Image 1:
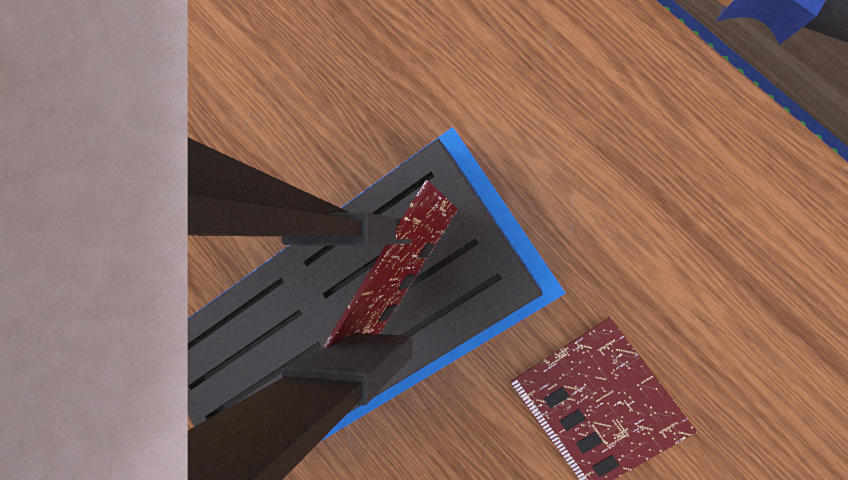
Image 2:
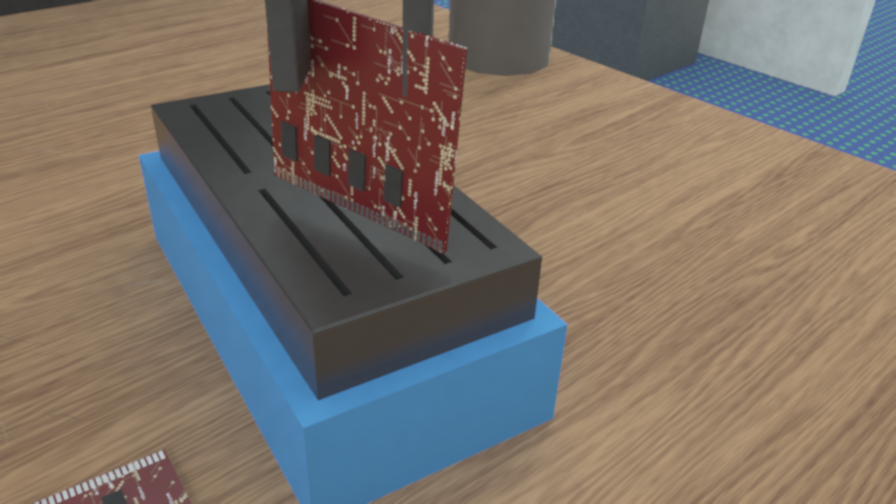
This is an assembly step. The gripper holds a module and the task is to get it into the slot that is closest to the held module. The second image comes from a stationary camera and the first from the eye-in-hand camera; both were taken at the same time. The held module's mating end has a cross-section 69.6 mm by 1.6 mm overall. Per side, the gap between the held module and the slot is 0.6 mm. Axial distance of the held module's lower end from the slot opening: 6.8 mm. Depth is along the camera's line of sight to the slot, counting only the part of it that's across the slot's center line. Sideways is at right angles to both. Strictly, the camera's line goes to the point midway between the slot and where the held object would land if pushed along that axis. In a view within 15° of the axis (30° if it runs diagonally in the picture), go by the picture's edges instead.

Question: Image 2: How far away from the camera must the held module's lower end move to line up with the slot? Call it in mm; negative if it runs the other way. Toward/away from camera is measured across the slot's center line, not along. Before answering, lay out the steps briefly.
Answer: Image 2: leading end at (355, 211), slot at (348, 223)
Image 1: leading end at (411, 280), slot at (407, 286)
Let g be the gap along the axis, d the offset away from image 2's camera, and s the offset to the right in image 2
s ≈ 2.5 mm
In image 2 it looks 3.8 mm out along the axis: 0.85 g + 0.52 d = 3.8
In image 1 it looks -2.4 mm out along the axis: 0.27 g + 0.94 d - 0.22 s = -2.4
Solving: g = 6.9 mm, d = -3.9 mm
Answer: 3.9

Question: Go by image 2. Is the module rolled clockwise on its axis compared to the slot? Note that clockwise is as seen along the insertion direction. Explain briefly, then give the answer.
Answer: Across its leading end, its midline runs from (279, 176) to (441, 251)
Matched to the slot, that would run from (314, 164) to (406, 268)
So it's rolled about 25° counterclockwise
Answer: no

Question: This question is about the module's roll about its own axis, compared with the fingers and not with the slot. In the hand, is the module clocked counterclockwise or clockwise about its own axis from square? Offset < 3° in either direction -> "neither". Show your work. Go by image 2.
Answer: Across its leading end, its midline runs from (279, 176) to (441, 251)
Square in the fingers, that would run from (251, 202) to (459, 221)
So it's rolled about 32° clockwise
Answer: clockwise

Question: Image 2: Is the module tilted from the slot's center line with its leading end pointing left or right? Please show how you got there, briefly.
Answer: Leading end at (355, 211)
50 mm back along its center line: (358, 63)
If it were straight, that would be at (350, 60)
The difference has a component of 8.1 px right
At about 3.54 px/mm, that's 8.1 / 3.54 = 2.3 mm
Its back end leans asin(2.3 / 50) = 3° that way, so its leading end points left
Answer: left

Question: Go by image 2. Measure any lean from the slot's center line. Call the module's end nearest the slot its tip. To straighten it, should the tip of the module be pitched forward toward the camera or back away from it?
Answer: The tip should be pitched forward toward the camera.

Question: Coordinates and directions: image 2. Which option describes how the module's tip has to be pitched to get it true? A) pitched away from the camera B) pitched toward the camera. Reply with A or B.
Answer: B
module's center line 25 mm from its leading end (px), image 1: (396, 283)
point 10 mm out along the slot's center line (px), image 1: (401, 288)
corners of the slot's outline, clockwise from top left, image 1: (342, 325), (474, 238), (478, 244), (345, 331)
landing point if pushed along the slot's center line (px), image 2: (356, 229)
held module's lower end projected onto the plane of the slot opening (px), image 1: (415, 279)

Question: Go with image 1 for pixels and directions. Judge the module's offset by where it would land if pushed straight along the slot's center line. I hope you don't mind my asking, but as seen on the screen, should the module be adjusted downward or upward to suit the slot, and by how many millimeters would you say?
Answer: Downward, 1.6 mm

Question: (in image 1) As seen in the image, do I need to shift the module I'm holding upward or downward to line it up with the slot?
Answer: downward

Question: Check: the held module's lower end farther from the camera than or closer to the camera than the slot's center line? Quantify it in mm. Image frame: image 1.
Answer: 4.4 mm closer

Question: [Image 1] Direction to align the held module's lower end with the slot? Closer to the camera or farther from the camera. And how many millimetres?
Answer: 4.4 mm farther
